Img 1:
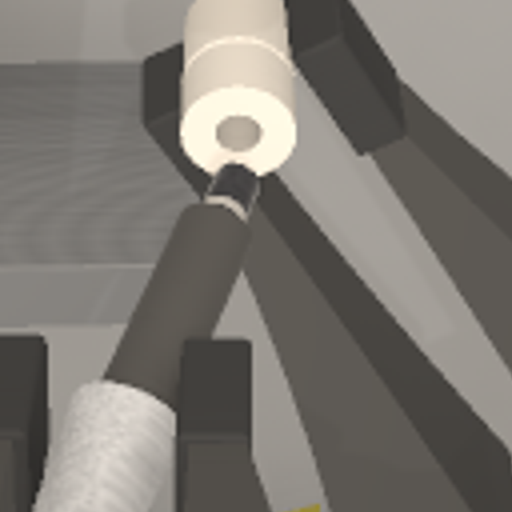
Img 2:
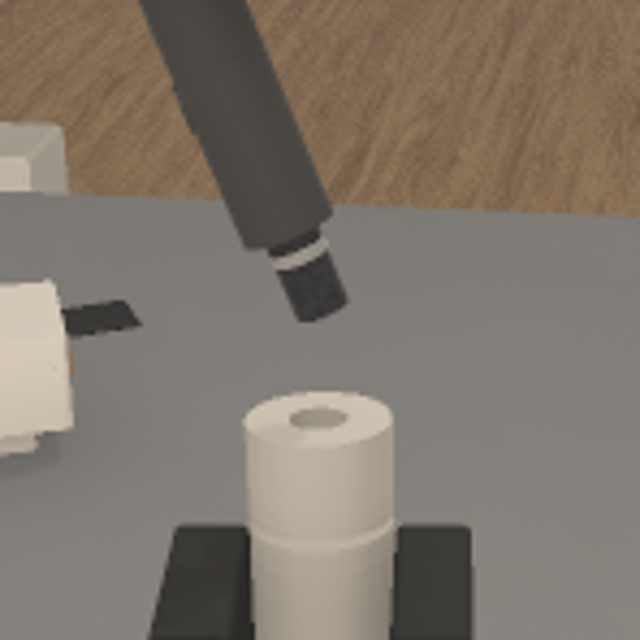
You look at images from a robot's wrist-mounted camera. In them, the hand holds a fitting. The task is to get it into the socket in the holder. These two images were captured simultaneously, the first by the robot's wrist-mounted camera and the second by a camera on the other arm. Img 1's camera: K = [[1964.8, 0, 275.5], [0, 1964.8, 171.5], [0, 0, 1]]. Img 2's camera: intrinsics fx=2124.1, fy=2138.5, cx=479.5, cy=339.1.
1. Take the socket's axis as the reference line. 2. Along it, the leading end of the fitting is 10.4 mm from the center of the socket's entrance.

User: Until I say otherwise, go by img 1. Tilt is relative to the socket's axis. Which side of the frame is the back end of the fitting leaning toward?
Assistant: Left

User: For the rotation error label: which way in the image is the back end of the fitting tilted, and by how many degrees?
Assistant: Left, 18°

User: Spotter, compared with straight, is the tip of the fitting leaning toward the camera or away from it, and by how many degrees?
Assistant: Toward the camera, 9°

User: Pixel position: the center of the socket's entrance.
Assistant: (238, 133)

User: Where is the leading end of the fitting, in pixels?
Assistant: (239, 178)

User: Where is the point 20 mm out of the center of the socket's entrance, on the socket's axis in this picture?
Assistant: (238, 239)

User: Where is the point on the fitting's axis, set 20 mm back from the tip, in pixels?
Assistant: (181, 305)

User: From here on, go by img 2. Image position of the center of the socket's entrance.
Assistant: (318, 418)

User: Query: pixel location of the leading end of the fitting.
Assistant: (323, 310)

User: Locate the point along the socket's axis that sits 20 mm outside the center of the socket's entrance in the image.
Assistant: (311, 215)

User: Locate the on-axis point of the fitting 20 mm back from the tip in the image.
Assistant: (240, 114)

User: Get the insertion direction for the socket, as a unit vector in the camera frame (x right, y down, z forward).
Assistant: [0.01, 0.94, 0.33]

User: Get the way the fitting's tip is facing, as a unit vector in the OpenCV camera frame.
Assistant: [0.36, 0.89, 0.30]

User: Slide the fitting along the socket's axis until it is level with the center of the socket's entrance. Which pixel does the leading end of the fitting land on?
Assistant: (326, 414)

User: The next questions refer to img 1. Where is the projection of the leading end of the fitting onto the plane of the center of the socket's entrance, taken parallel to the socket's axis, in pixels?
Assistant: (239, 125)
